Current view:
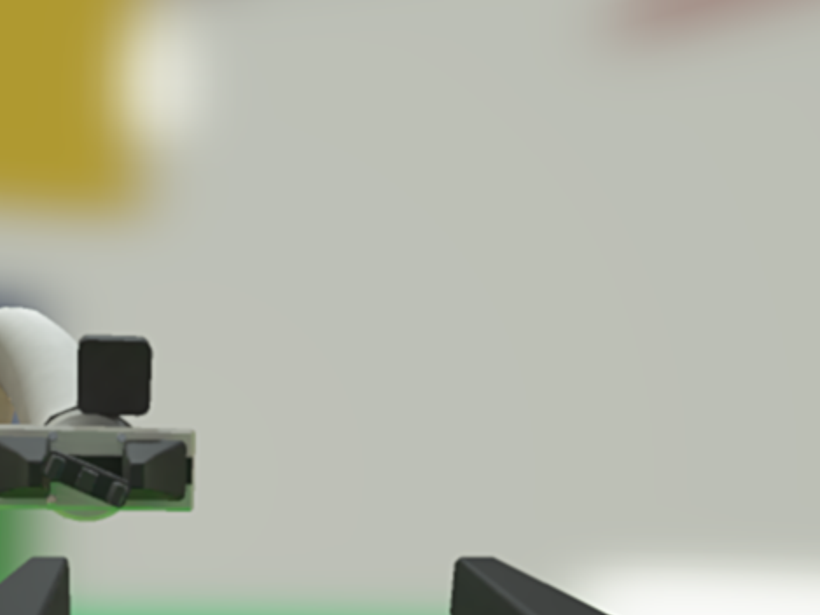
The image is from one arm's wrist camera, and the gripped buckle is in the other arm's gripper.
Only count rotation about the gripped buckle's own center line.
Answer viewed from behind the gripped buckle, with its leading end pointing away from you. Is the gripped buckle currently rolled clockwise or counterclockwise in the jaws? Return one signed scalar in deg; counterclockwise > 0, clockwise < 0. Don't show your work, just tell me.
23
